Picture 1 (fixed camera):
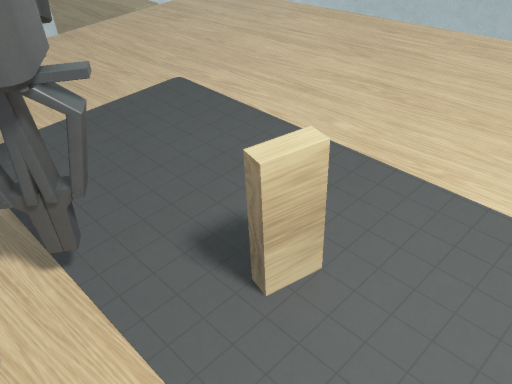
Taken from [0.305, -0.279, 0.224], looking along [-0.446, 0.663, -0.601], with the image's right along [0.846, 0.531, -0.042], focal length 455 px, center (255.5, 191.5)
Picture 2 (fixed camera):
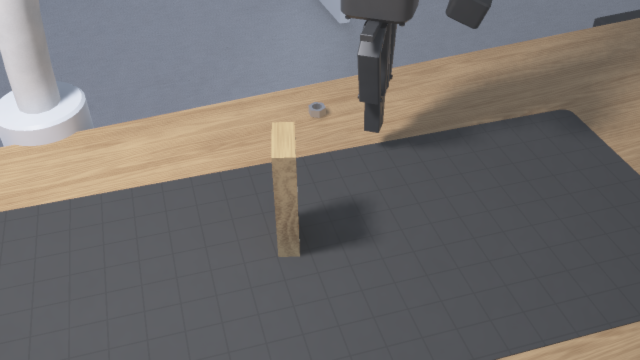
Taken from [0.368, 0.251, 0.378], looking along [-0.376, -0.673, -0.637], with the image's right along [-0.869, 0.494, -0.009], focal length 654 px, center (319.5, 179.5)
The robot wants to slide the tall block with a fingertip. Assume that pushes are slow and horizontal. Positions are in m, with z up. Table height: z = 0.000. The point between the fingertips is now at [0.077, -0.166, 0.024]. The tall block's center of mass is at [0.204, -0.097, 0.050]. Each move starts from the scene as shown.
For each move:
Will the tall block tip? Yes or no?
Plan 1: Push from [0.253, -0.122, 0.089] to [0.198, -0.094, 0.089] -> Yes
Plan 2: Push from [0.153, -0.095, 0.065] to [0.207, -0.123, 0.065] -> Yes
